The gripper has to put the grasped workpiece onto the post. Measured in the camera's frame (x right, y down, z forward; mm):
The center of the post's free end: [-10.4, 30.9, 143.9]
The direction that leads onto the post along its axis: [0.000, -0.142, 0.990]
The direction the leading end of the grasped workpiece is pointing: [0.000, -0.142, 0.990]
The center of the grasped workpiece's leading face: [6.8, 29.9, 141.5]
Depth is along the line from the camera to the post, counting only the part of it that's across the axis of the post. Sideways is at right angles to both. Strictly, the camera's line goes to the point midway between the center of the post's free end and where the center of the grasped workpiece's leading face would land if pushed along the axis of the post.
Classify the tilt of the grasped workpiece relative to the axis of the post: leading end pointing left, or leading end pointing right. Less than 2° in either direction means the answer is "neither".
neither

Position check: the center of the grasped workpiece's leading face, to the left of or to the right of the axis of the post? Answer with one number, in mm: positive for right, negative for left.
+17.2

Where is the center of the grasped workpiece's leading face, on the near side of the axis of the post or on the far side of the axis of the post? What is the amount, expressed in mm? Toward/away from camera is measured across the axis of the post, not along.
1.9 mm to the near side
